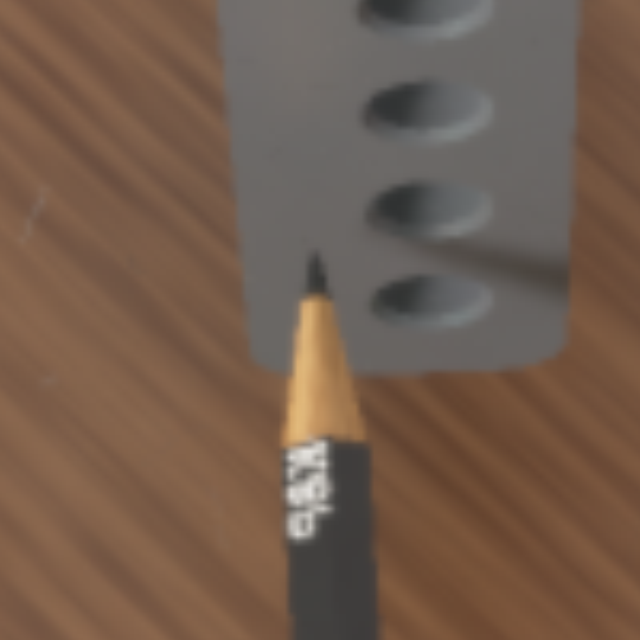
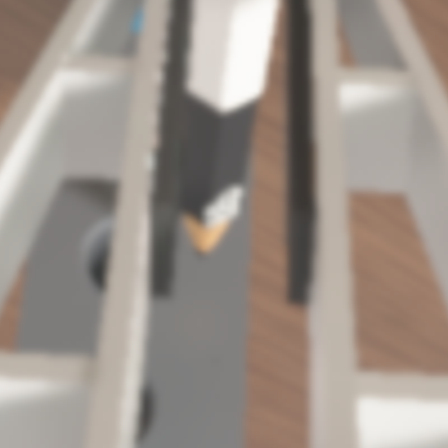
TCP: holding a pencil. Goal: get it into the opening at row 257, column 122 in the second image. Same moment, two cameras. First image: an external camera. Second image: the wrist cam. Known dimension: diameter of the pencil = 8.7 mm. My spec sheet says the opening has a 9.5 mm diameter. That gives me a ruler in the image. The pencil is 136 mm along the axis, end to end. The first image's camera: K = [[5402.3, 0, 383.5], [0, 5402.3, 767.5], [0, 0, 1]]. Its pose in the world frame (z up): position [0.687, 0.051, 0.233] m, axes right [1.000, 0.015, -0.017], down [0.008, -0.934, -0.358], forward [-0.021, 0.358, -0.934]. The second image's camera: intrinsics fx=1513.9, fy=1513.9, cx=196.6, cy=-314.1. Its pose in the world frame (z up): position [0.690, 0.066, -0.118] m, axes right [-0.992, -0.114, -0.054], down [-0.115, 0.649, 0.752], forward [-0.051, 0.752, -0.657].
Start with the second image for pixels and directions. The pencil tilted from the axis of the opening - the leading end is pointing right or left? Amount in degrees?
right, 1.0 deg
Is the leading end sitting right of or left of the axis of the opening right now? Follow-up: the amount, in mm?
right, 10 mm
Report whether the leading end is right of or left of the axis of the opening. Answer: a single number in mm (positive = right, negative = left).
10
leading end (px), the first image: [314, 255]
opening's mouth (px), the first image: [429, 211]
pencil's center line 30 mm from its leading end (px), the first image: [332, 570]
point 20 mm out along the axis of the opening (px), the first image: [438, 418]
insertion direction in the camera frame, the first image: [-0.04, -0.93, 0.36]
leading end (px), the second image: [201, 253]
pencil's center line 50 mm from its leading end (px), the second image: [223, 76]
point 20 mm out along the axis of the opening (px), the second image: [126, 197]
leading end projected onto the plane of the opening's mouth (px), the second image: [199, 264]
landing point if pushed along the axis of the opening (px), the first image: [313, 215]
